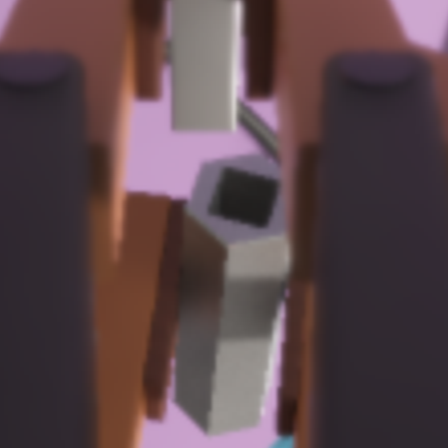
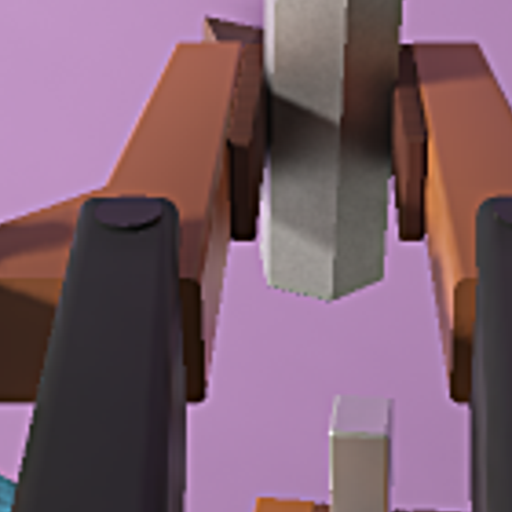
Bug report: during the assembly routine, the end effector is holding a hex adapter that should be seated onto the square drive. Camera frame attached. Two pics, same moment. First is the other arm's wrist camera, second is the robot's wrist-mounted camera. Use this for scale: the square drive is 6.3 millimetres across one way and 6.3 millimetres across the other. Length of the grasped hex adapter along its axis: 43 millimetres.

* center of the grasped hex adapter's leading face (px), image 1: (244, 197)
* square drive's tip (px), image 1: (203, 110)
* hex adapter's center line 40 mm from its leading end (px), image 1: (223, 378)
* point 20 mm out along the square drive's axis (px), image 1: (203, 235)
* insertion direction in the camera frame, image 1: [0.00, -0.75, -0.66]
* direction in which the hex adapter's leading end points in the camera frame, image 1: [0.05, -0.71, -0.71]
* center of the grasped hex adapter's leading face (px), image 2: (320, 267)
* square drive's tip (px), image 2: (361, 413)
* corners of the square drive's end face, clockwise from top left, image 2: (338, 394), (389, 398), (385, 433), (333, 429)
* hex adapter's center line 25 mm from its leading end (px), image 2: (331, 38)
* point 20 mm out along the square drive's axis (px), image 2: (361, 258)
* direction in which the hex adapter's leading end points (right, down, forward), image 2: [-0.04, 0.90, 0.42]
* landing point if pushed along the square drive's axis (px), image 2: (323, 394)
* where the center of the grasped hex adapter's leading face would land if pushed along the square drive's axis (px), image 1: (247, 90)
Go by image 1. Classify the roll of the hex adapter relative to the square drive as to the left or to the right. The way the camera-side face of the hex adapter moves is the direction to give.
left
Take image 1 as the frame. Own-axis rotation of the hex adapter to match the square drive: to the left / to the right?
right
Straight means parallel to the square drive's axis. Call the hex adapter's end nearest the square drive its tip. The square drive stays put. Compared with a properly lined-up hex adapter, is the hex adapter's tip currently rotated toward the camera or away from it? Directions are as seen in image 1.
The tip is rotated 4° toward the camera.
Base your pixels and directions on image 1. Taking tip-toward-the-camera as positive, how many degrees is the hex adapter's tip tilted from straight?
4 degrees
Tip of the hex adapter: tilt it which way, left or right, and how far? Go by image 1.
3° to the left
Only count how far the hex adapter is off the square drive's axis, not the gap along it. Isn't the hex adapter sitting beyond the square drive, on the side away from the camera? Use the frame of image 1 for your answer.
Yes
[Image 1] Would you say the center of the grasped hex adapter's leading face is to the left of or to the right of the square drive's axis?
right
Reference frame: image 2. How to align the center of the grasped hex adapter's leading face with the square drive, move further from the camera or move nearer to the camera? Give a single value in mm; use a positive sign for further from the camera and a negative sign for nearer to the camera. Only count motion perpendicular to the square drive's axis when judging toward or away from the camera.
-3.1
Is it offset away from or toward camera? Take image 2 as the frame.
Away
